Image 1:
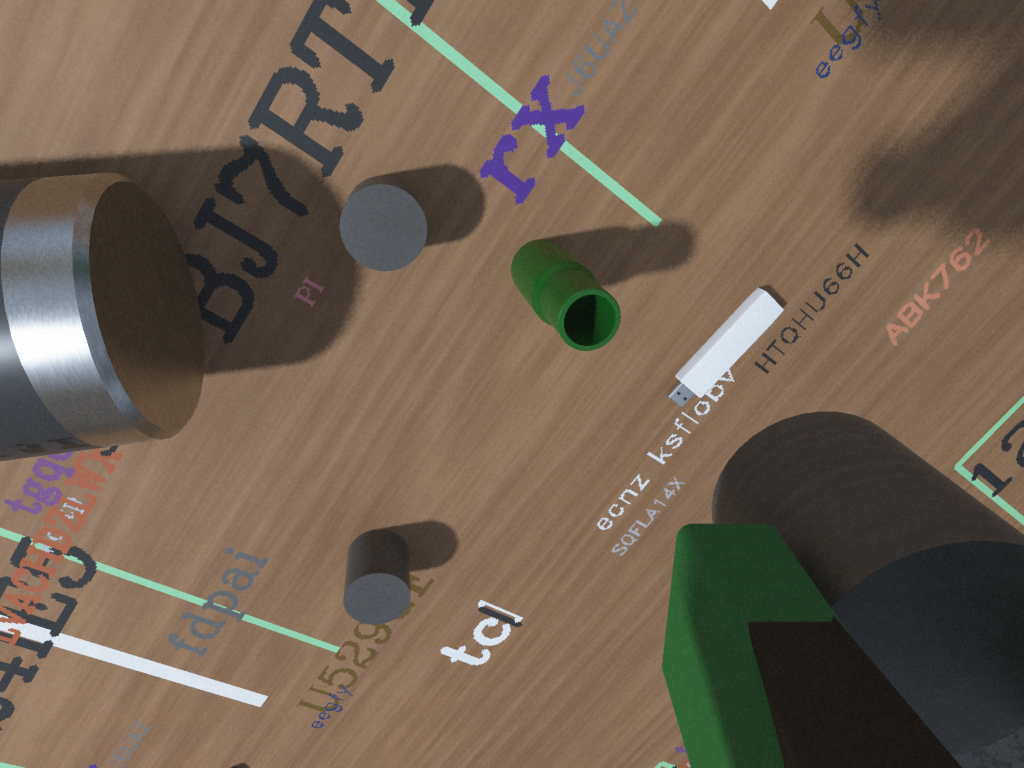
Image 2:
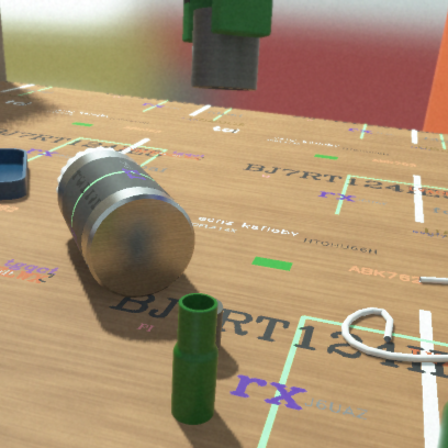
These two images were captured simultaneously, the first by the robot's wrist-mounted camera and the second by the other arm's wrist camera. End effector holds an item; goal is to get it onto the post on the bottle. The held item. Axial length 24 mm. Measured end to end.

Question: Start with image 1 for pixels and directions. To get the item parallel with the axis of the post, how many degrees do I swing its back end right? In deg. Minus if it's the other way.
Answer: 10
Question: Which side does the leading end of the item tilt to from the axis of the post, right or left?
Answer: Right
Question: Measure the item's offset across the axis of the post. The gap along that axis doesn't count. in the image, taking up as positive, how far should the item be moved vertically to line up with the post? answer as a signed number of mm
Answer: -4.9 mm
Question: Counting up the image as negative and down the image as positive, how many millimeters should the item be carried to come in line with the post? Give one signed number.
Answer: +4.9 mm
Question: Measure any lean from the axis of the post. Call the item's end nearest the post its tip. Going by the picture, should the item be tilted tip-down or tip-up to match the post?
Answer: tip-up
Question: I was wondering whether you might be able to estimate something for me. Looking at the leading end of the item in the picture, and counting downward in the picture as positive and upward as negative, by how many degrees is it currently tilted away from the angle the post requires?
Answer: +3°
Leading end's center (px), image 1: (807, 498)
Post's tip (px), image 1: (589, 320)
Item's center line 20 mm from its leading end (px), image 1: (914, 624)
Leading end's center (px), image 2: (223, 88)
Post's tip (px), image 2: (198, 302)
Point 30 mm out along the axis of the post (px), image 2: (202, 232)
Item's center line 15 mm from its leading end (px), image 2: (226, 41)
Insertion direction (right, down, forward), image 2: [-0.06, 0.90, 0.43]
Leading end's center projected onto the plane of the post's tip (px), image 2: (210, 301)
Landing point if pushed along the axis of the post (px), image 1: (593, 301)
